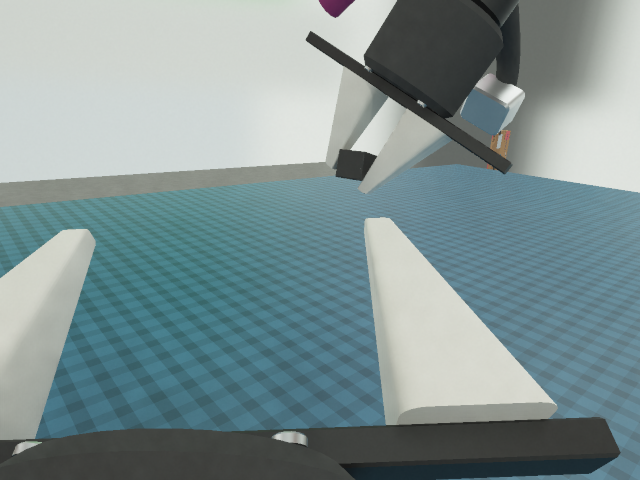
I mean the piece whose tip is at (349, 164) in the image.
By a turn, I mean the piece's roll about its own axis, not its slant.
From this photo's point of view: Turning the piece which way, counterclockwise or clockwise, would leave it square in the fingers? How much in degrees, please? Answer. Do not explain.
28 degrees clockwise
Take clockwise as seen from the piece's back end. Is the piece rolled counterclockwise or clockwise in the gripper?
clockwise
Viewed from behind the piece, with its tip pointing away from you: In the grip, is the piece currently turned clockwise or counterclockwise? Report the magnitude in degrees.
28 degrees clockwise
